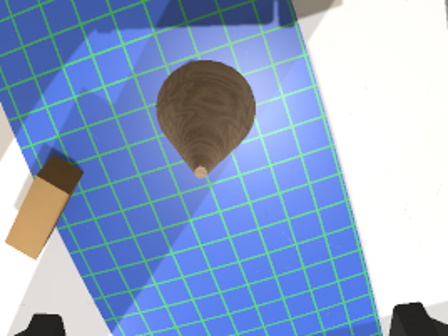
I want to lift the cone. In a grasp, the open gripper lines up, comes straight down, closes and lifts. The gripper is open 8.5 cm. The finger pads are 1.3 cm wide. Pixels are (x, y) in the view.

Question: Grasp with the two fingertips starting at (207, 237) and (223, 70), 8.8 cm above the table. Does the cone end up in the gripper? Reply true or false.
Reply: true
